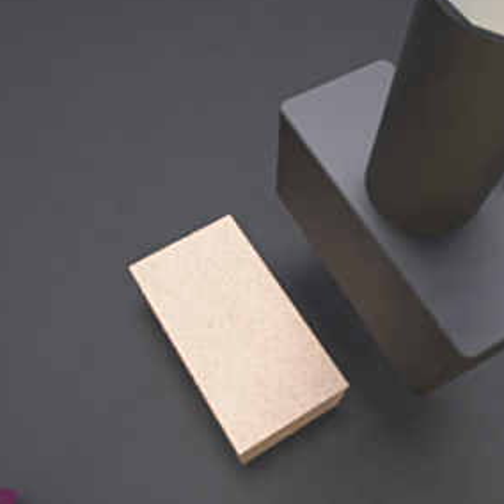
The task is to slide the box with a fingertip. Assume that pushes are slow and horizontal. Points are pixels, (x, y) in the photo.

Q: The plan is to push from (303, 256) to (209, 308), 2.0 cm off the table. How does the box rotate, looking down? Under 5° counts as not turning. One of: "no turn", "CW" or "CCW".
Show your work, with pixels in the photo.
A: In the photo, it goes mostly left.
The center of mass is at (235, 337).
The push's line passes above the center of mass.
Pushing left, above the center of mass, turns it counterclockwise.
Answer: CCW
